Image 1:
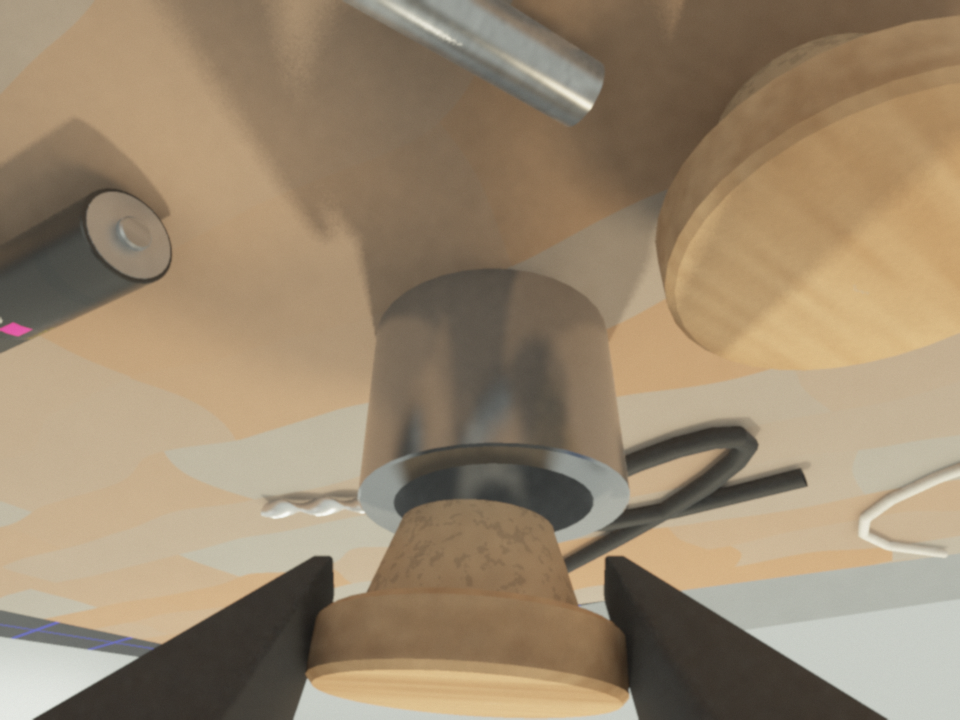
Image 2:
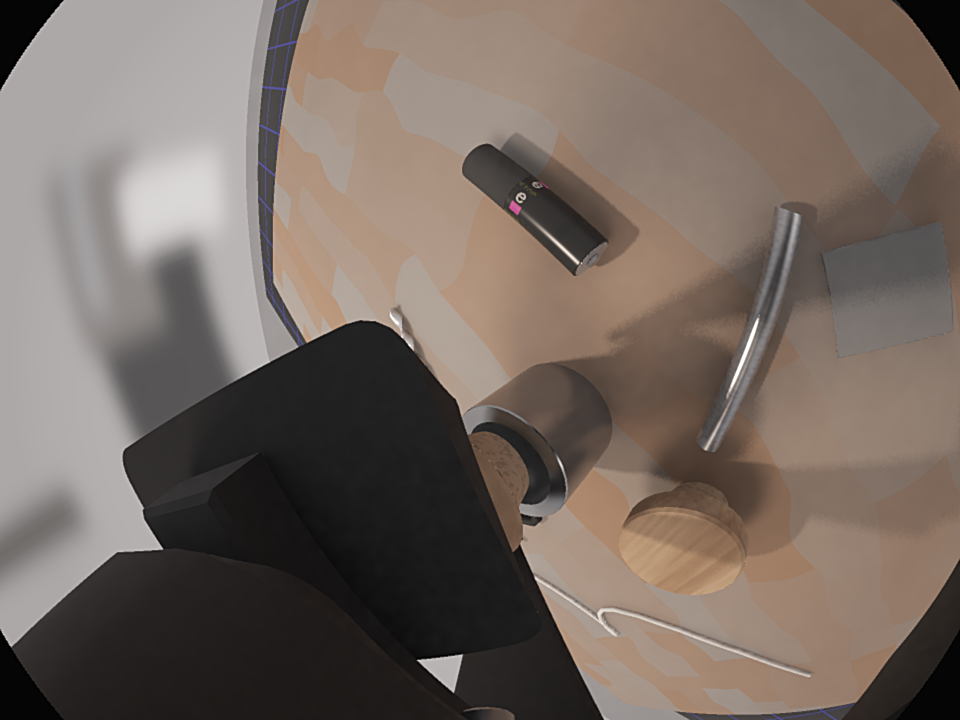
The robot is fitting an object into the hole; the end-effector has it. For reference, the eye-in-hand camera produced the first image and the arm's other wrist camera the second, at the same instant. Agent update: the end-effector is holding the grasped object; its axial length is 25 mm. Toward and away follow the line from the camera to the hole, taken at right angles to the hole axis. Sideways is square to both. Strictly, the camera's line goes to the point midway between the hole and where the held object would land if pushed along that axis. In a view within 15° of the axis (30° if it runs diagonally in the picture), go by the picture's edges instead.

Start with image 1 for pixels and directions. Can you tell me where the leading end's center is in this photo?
[477, 529]
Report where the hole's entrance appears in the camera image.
[493, 507]
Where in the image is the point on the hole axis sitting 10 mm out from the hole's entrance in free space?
[494, 567]
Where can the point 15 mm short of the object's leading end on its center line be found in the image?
[470, 626]
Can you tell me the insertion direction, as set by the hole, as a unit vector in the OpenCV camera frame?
[0.00, -0.82, 0.57]
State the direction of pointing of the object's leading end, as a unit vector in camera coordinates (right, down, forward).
[0.06, -0.82, 0.57]
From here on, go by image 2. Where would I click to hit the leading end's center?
[497, 465]
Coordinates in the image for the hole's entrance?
[507, 465]
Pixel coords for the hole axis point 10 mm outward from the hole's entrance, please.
[487, 483]
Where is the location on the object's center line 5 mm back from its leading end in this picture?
[486, 474]
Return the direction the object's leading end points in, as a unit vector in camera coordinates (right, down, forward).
[0.68, -0.32, 0.66]
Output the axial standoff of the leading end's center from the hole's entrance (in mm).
4.0
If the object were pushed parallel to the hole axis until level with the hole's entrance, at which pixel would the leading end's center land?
[505, 459]
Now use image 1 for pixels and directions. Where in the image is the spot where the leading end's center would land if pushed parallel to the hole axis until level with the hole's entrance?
[477, 506]
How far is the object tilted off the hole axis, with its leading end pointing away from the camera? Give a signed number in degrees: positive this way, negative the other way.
0
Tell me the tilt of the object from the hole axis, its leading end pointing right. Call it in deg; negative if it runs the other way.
3
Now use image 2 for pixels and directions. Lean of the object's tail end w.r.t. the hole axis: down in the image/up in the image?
Up
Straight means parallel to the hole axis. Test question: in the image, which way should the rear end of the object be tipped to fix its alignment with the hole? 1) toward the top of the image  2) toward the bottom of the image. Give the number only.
2
